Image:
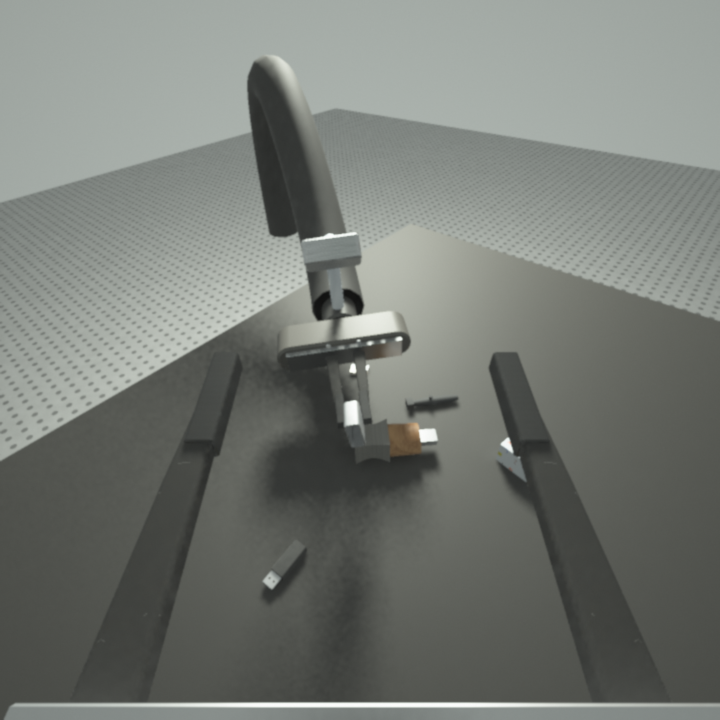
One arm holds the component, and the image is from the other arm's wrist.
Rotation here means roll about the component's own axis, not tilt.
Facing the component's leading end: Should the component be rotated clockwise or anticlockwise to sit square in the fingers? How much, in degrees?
5° clockwise
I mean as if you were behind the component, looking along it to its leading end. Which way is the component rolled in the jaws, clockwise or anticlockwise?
Clockwise
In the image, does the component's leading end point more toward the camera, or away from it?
Toward
